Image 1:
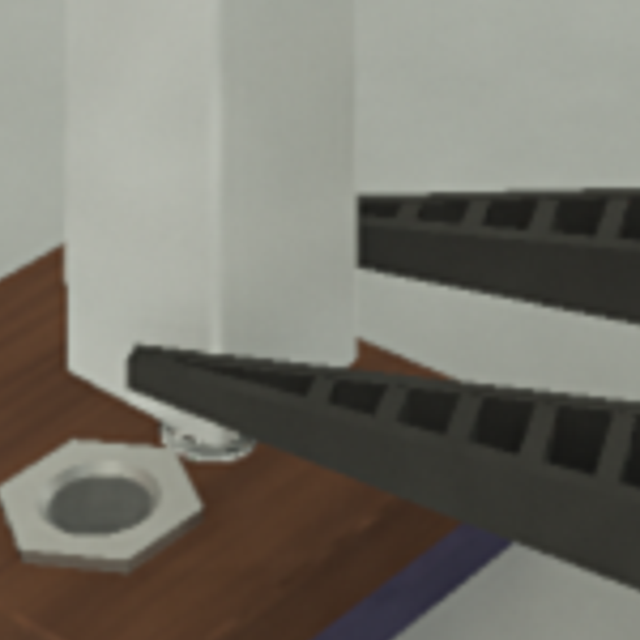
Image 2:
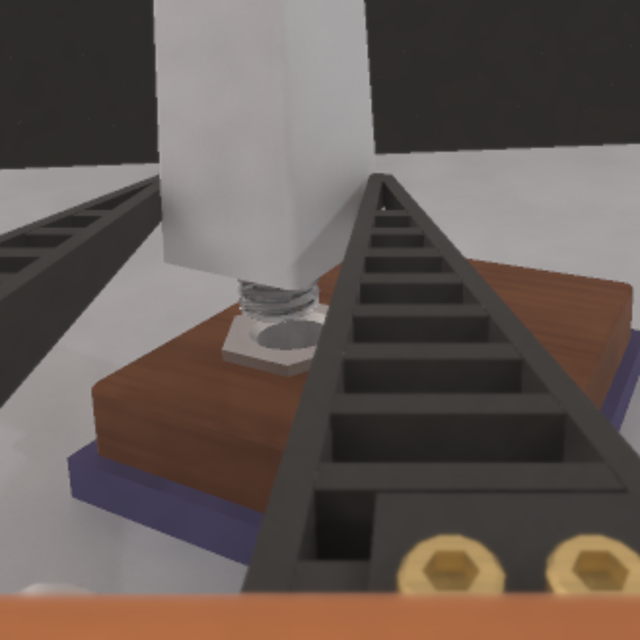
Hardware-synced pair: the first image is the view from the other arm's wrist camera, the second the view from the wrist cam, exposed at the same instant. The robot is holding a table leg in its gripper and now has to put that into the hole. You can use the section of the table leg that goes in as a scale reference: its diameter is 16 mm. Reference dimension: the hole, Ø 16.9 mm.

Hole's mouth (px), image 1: (98,497)
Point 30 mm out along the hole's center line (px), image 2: (288,202)
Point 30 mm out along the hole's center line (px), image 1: (79,330)
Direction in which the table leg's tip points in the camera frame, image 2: [0.00, 0.97, 0.25]
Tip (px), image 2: (279,304)
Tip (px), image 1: (211,433)

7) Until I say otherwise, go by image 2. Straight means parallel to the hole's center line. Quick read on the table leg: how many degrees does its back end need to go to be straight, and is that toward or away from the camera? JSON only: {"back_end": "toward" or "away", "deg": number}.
{"back_end": "away", "deg": 3}

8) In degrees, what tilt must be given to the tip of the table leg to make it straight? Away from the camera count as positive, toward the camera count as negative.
-3°
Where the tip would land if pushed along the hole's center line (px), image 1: (216,510)

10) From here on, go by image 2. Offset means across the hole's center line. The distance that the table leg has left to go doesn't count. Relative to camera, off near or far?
Near

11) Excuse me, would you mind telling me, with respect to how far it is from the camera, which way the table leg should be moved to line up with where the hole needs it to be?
Farther from the camera
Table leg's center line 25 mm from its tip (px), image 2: (273,184)
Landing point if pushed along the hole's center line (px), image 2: (283,371)
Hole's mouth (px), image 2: (294,329)

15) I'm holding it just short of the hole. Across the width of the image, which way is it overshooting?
To the left.

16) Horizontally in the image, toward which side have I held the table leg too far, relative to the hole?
The left.
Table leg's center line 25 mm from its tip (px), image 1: (211,284)

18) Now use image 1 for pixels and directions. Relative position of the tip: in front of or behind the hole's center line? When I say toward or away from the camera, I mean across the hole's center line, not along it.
In front

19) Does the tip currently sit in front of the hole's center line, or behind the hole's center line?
In front
